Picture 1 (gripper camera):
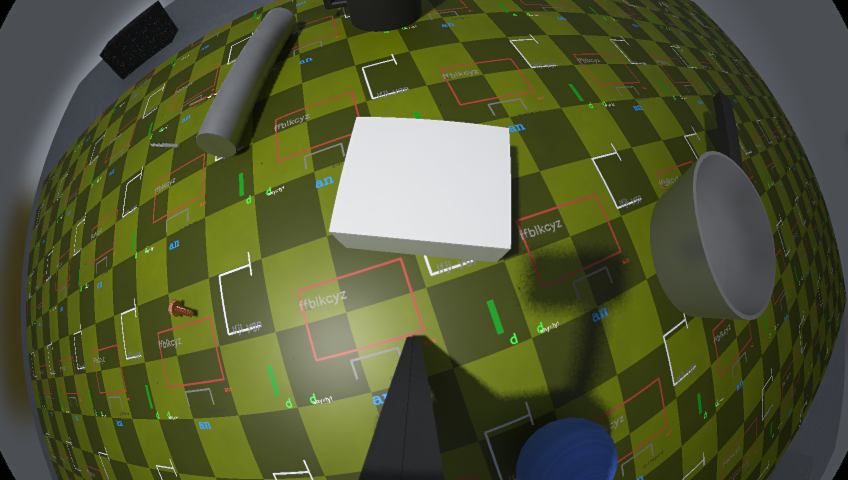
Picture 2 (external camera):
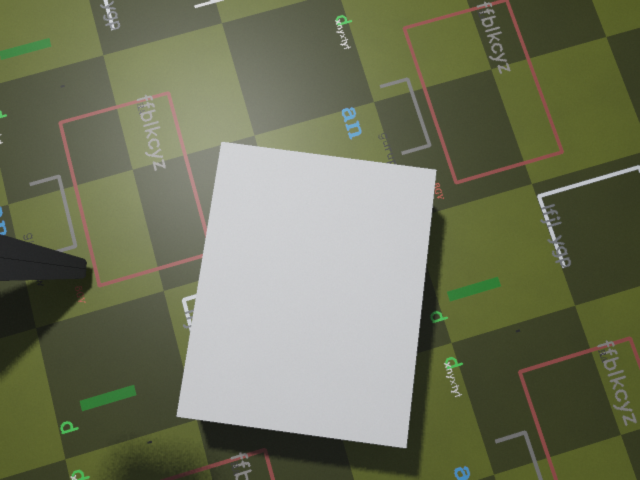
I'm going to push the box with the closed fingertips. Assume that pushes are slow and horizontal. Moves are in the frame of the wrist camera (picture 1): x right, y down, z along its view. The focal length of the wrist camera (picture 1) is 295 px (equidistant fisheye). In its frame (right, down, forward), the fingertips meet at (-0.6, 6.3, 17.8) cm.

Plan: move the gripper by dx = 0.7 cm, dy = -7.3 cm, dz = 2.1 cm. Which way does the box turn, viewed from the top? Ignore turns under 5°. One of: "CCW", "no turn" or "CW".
no turn
